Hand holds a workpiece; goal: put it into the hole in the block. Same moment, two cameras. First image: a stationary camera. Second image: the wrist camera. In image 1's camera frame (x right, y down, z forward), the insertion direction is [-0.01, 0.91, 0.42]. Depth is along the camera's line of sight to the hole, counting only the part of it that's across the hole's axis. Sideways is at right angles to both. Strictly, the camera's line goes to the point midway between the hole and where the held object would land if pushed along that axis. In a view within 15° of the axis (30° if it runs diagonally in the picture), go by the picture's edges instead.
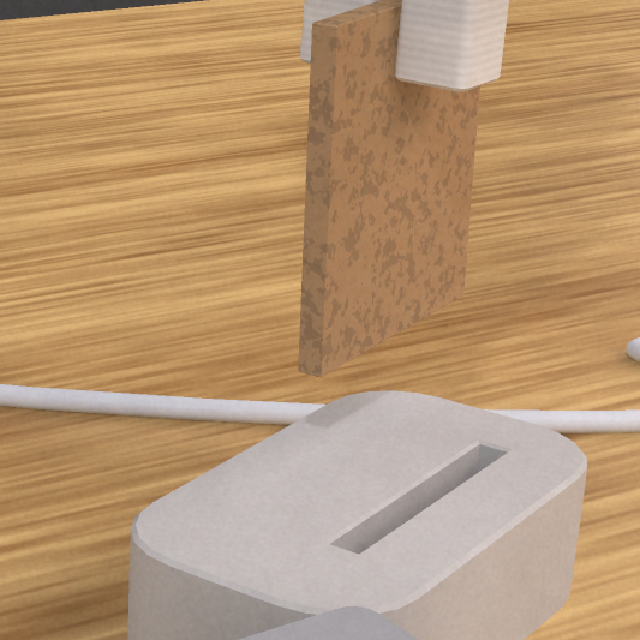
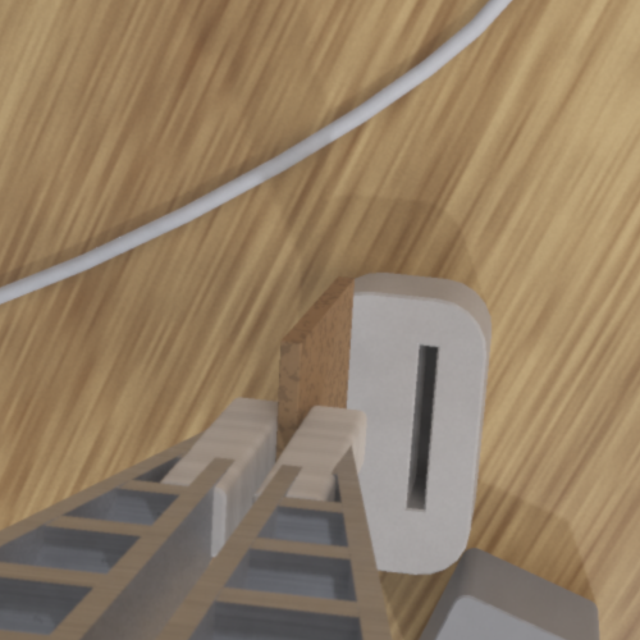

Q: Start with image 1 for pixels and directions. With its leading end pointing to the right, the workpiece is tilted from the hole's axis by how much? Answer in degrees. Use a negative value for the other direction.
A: 1
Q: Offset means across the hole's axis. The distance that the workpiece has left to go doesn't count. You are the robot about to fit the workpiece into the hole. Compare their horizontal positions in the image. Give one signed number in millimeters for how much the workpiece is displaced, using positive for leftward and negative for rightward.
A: +6.9 mm
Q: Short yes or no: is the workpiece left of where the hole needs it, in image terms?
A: Yes
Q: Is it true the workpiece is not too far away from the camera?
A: No
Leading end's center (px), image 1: [384, 332]
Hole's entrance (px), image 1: [422, 493]
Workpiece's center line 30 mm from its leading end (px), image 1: [397, 117]
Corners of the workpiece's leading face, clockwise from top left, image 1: [298, 372], [441, 291], [463, 296], [321, 378]
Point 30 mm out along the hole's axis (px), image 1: [444, 271]
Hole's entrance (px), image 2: [421, 429]
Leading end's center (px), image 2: [341, 365]
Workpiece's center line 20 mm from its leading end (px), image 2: [319, 397]
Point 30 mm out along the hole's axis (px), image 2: [402, 482]
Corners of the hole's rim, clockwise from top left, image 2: [419, 345], [437, 347], [423, 510], [405, 508]
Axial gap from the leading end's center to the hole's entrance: 12.9 mm
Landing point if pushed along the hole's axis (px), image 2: [352, 347]
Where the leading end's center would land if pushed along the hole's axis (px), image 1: [377, 418]
